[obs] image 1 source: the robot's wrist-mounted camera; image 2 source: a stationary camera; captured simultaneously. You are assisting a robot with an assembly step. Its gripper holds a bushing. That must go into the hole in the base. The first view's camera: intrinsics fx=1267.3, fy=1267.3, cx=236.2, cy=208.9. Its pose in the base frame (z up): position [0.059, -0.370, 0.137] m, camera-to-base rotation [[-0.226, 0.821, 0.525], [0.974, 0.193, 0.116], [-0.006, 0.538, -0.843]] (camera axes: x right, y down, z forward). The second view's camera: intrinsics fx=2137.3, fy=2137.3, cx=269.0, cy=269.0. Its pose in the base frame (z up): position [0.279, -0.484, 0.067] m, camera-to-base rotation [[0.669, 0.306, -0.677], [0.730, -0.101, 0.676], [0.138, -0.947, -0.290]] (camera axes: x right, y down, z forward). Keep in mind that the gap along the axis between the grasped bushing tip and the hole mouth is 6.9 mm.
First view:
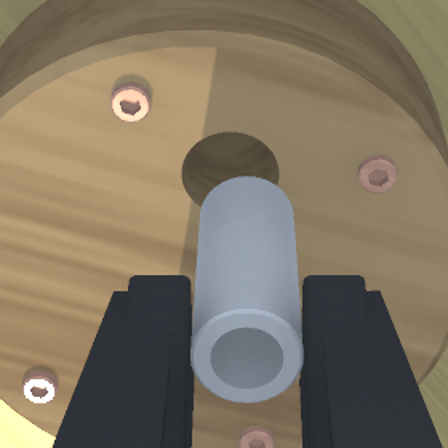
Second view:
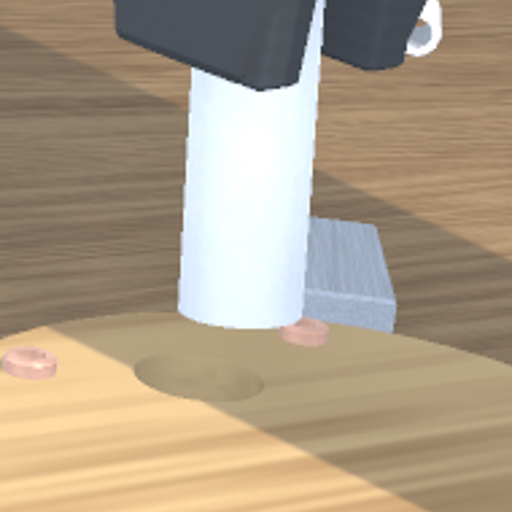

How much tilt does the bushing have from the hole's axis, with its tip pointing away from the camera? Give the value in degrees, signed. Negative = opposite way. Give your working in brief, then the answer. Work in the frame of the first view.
Tip at x=246, y=218
30 mm back along its center line: x=246, y=354
If it were straight, that would be at x=246, y=374
The difference has a component of 19.9 px toward the camera
At about 7.48 px/mm, that's 19.9 / 7.48 = 2.7 mm
Its rear end leans asin(2.7 / 30) = 5° that way, so its tip points away from the camera
Final answer: 5
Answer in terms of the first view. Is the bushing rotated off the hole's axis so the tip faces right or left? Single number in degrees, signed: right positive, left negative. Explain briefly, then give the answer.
Tip at x=246, y=218
30 mm back along its center line: x=246, y=354
If it were straight, that would be at x=246, y=374
The difference has a component of 0.4 px left
At about 9.63 px/mm, that's 0.4 / 9.63 = 0.0 mm
Its rear end leans asin(0.0 / 30) = 0° that way
Final answer: 0
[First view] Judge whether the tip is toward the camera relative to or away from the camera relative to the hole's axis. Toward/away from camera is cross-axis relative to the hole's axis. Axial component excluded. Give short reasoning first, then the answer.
The first view: tip at x=246, y=218, hole at x=230, y=174
The second view: tip at x=240, y=311, hole at x=198, y=377
Let g be the gap along the axis, d the offset away from the first view's camera, and s the offset to the right in the first view
s ≈ 2.1 mm
In the first view it looks 5.4 mm out along the axis: 0.51 g + 0.86 d - 0.01 s = 5.4
In the second view it looks 6.7 mm out along the axis: 0.94 g - 0.19 d + 0.28 s = 6.7
Solving: g = 6.9 mm, d = 2.2 mm
Final answer: away
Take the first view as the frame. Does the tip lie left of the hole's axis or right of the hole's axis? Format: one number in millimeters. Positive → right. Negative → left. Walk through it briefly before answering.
Tip at x=246, y=218, hole at x=230, y=174
Gap along the axis ≈ 6.9 mm
Pushed straight in, it lands at x=246, y=189
Its miss has a component of 16.6 px right
Scale that way ≈ 7.79 px/mm
Offset = 16.6 / 7.79 = 2.1 mm
Final answer: 2.1
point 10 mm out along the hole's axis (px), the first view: x=229, y=217
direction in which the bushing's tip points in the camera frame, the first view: [0.01, -0.46, 0.89]
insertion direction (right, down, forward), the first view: [0.01, -0.54, 0.84]
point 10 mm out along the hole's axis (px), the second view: x=212, y=277
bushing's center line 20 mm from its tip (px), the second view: x=253, y=102
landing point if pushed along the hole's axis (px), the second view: x=230, y=379
